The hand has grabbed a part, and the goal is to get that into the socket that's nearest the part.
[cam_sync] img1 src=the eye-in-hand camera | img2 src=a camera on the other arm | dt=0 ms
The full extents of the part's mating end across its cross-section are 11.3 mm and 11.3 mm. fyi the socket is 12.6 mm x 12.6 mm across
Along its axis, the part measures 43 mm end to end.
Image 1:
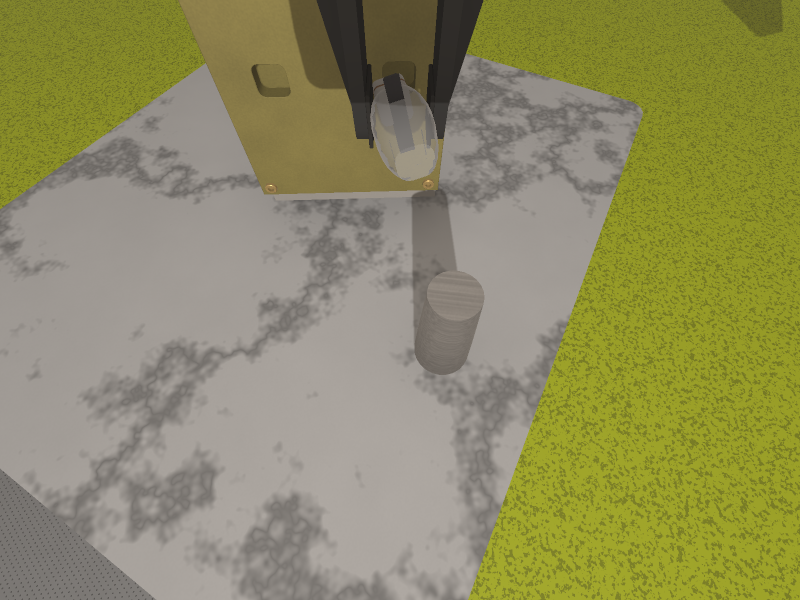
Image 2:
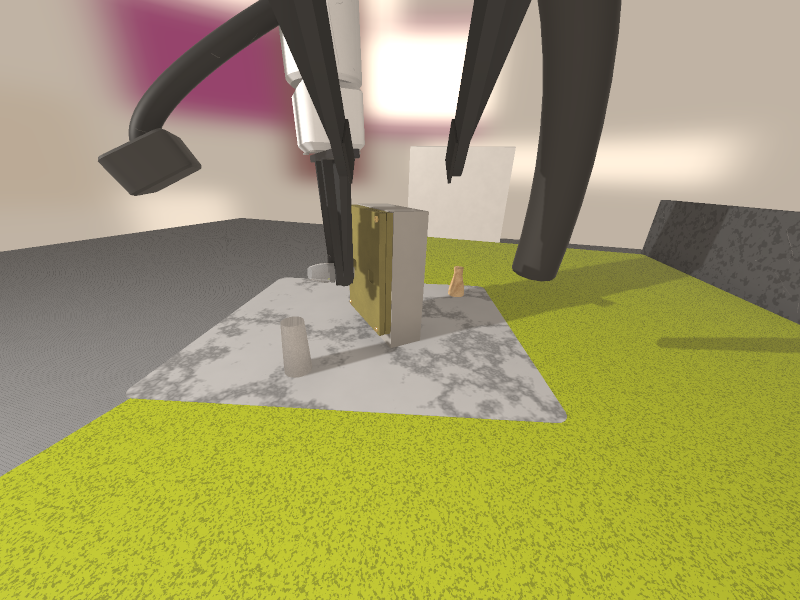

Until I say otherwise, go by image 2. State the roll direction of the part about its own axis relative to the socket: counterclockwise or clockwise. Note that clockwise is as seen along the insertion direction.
counterclockwise
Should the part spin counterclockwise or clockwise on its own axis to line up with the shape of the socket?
clockwise
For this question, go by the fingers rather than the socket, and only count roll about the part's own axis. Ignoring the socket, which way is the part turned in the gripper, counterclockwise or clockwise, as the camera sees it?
It's turned counterclockwise in the gripper.
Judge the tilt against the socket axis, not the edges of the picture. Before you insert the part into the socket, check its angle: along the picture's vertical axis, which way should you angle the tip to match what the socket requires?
Up
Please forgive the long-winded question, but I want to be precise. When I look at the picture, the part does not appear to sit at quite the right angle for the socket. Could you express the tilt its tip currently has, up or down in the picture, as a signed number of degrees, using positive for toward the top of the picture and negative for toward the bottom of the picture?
-5°
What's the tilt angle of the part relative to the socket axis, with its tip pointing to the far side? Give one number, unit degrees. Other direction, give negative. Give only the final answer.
11
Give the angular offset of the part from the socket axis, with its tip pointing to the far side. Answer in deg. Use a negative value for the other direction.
11
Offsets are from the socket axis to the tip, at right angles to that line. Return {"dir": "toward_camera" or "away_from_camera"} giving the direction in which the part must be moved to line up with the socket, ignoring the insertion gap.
{"dir": "toward_camera"}
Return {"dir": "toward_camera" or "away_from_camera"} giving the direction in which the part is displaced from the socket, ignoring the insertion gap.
{"dir": "away_from_camera"}
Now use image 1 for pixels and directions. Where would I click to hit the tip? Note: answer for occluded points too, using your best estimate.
(389, 93)
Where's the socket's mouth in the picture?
(399, 78)
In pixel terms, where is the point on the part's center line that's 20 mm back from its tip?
(400, 122)
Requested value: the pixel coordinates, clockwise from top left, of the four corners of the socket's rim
(382, 62), (415, 61), (414, 94), (383, 95)
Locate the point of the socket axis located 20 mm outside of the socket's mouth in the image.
(401, 111)
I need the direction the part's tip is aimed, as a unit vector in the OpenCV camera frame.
[-0.18, -0.79, 0.59]
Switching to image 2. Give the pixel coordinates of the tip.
(351, 271)
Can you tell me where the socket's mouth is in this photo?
(371, 276)
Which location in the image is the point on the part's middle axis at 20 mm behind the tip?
(333, 272)
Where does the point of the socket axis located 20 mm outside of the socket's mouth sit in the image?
(352, 279)
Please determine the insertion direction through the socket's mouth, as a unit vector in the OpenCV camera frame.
[0.88, -0.16, 0.45]
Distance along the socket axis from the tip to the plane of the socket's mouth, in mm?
19 mm
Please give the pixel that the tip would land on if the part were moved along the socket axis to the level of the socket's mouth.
(369, 269)
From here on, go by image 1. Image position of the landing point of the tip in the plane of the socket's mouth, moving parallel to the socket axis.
(388, 62)
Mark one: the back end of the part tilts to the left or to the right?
right
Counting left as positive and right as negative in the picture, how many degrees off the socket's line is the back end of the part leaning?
-9°
